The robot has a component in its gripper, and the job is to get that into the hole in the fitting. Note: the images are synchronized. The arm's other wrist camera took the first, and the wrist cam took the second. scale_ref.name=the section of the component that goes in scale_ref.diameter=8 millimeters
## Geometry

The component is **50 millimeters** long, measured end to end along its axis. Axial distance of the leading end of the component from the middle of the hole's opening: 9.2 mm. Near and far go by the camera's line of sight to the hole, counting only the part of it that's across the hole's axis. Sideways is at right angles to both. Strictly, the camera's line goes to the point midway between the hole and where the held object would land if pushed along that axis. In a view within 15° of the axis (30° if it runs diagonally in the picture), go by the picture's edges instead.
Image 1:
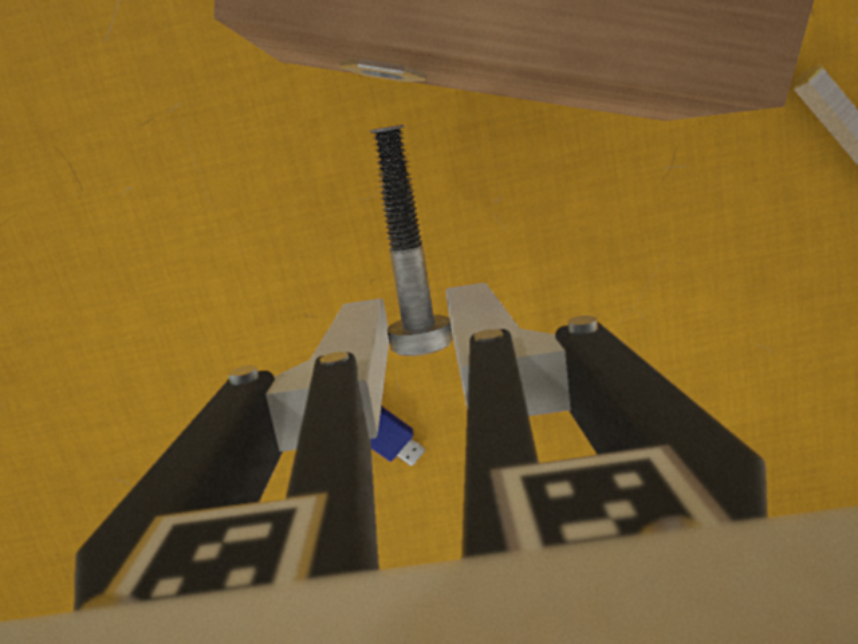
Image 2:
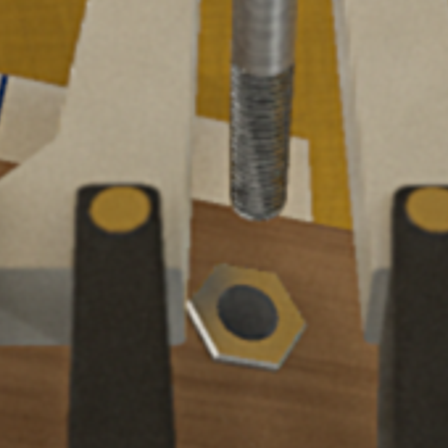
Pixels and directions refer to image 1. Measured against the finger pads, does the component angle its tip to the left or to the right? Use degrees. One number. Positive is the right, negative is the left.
0
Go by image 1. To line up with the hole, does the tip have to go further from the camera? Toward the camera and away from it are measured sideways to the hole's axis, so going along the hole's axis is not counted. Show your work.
Image 1: tip at [386, 127], hole at [382, 74]
Image 2: tip at [258, 199], hole at [247, 312]
Let g be the gap along the axis, d the offset away from image 1's camera, and s the offset to the right in image 1
s ≈ 2.2 mm
In image 1 it looks 10.3 mm out along the axis: 0.99 g + 0.1 d = 10.3
In image 2 it looks 13.3 mm out along the axis: 0.62 g + 0.73 d - 0.28 s = 13.3
Solving: g = 9.3 mm, d = 11.2 mm
=> no
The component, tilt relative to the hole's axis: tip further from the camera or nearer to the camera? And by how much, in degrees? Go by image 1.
0°
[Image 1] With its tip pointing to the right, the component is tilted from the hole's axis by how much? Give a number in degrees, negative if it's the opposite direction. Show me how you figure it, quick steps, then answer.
Tip at [386, 127]
50 mm back along its center line: [421, 345]
If it were straight, that would be at [359, 346]
The difference has a component of 61.8 px to the right
At about 4.22 px/mm, that's 61.8 / 4.22 = 14.6 mm
Its back end leans asin(14.6 / 50) = 17° that way, so its tip points to the left
=> -17
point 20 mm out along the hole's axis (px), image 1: [369, 179]
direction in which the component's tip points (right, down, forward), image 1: [-0.15, -0.95, -0.27]
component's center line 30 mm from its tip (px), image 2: [263, 32]
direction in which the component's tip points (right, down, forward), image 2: [-0.04, 0.79, 0.61]
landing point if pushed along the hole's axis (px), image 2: [237, 240]
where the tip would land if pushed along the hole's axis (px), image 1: [392, 82]
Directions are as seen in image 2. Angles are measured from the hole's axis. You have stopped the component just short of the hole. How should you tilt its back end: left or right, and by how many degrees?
Right, 16°
